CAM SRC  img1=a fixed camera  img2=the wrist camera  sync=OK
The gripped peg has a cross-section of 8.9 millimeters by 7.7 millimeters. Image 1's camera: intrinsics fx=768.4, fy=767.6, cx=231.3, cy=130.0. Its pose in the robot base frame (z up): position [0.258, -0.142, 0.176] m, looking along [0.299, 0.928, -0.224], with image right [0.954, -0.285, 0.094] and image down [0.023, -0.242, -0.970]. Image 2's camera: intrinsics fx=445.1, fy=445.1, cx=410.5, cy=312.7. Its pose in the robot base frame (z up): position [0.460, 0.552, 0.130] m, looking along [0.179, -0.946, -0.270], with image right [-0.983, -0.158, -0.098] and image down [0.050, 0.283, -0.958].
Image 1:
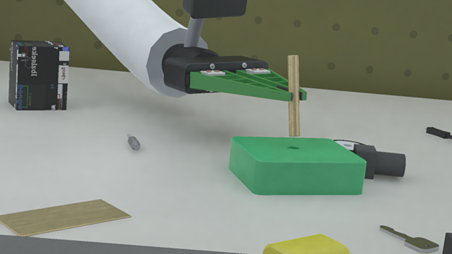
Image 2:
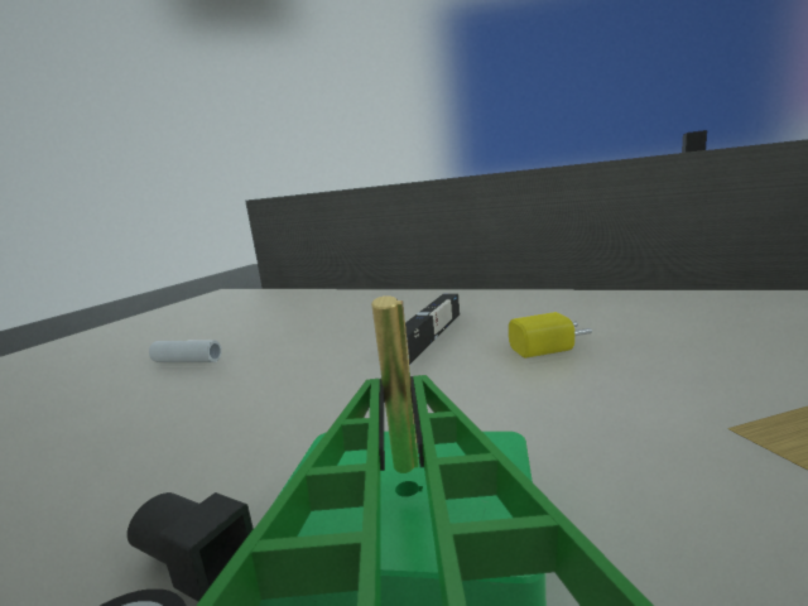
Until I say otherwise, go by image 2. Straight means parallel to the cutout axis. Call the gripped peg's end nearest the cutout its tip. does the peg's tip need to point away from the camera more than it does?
no
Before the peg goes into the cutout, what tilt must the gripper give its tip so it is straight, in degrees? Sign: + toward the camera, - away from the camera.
+13°
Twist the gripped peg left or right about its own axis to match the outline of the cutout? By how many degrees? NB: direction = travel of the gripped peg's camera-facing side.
0 degrees
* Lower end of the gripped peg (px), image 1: (295,136)
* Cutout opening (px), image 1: (294,147)
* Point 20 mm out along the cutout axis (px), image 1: (296,124)
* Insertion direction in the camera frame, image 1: [-0.09, 0.97, 0.22]
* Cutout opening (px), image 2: (407,488)
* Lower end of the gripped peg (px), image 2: (404,465)
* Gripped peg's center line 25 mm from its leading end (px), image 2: (397,411)
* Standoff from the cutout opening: 9.8 mm
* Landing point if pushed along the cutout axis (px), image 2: (407,489)
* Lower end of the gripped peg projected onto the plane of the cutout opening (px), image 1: (293,147)
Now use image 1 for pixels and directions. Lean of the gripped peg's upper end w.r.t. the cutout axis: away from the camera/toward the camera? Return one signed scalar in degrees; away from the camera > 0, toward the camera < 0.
11
